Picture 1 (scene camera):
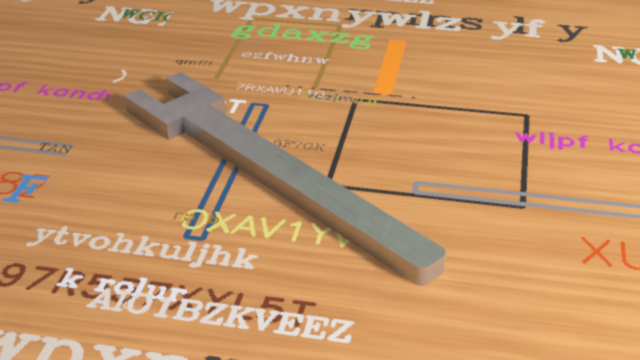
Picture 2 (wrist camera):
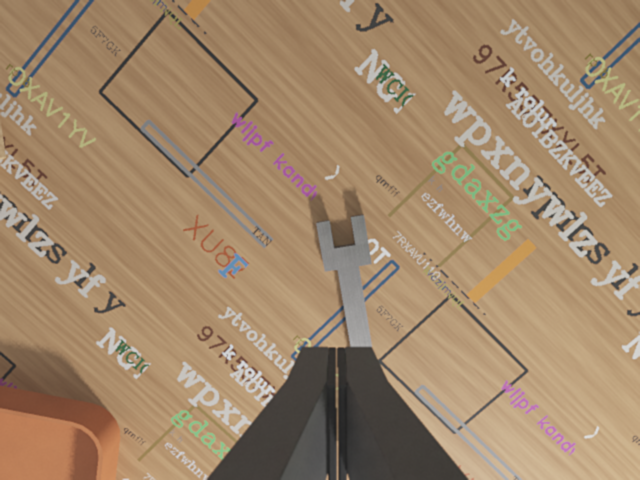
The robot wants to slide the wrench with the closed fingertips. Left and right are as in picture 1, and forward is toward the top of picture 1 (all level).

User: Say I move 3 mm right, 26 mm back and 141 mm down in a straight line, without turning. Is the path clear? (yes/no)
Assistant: yes
